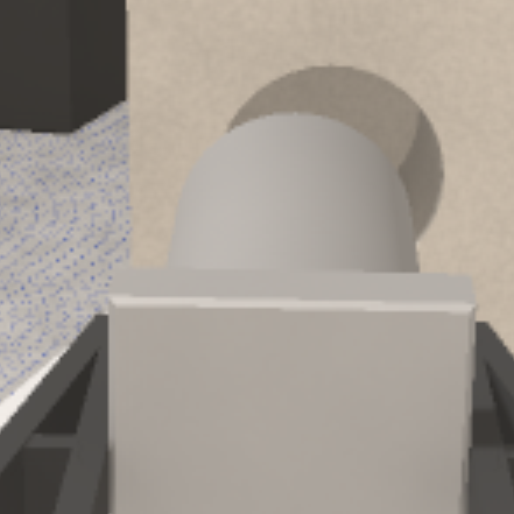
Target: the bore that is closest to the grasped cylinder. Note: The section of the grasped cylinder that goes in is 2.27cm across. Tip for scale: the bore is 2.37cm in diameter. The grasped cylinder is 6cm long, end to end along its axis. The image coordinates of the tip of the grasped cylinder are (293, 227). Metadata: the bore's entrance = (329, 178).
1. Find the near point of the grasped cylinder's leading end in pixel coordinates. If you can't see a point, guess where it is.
(275, 114)
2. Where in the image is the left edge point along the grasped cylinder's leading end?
(177, 245)
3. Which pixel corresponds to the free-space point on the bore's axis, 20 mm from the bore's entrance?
(340, 233)
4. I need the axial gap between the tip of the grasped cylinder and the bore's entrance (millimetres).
16.8 mm
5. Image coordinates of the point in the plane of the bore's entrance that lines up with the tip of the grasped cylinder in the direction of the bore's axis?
(287, 181)
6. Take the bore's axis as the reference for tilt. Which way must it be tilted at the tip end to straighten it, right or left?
left
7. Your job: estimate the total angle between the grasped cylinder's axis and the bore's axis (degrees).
2.5°
